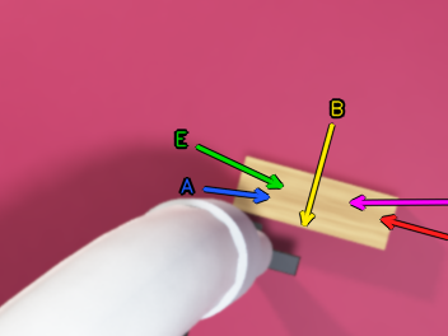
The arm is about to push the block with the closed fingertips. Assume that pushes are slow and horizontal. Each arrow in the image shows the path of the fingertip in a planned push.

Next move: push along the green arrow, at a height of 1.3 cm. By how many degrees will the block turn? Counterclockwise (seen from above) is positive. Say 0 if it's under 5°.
0
